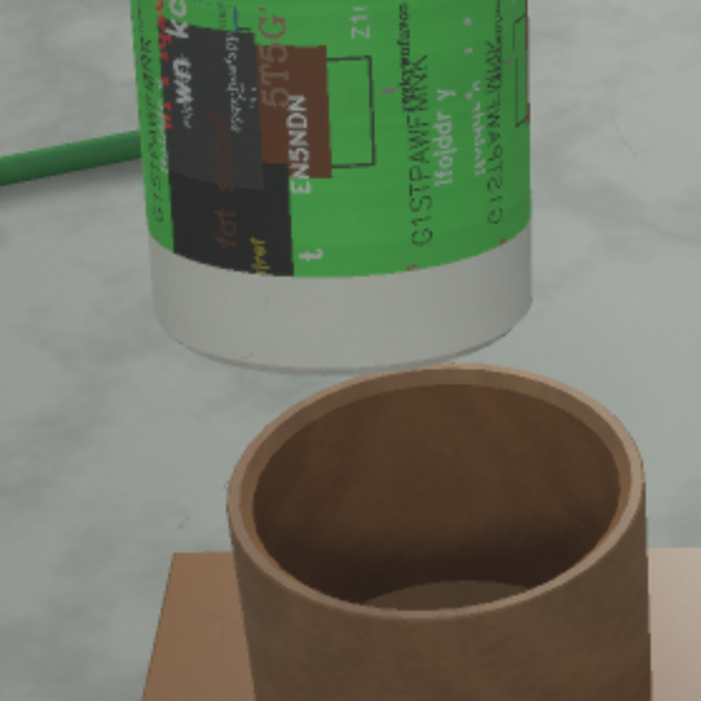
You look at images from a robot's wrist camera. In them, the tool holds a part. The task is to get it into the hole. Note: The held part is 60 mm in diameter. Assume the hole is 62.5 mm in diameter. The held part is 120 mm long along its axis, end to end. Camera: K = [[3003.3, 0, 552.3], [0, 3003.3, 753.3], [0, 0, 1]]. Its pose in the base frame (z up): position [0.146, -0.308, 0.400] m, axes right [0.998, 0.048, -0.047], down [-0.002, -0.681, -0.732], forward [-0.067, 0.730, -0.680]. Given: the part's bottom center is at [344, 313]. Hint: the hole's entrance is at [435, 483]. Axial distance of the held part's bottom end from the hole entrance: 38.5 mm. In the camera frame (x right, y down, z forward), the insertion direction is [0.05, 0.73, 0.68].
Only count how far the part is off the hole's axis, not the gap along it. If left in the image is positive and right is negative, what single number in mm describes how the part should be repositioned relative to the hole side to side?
-12.0 mm

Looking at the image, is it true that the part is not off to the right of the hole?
Yes

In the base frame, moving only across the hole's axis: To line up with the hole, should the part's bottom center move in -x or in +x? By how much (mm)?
11.3 mm +x

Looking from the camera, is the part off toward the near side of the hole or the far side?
Near side

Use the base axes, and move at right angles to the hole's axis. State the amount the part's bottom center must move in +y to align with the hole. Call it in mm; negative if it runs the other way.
5.4

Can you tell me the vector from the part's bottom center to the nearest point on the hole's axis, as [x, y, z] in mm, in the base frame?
[11.3, 5.4, 0.0]

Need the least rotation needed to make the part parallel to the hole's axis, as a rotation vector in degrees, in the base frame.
[15, -1, 0]

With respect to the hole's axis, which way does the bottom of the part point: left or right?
left

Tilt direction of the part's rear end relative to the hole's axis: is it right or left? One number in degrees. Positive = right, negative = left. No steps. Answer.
3

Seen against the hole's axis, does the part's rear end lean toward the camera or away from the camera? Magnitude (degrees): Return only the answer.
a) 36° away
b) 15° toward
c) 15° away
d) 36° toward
c

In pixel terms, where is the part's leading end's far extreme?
[337, 257]

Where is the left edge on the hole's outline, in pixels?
[251, 502]

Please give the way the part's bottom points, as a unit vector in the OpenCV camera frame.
[0.01, 0.88, 0.47]

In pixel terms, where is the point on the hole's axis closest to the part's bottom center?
[417, 293]

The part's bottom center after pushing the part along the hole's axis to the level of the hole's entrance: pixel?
[365, 504]

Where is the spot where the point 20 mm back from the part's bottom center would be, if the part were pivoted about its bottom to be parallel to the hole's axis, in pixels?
[332, 206]
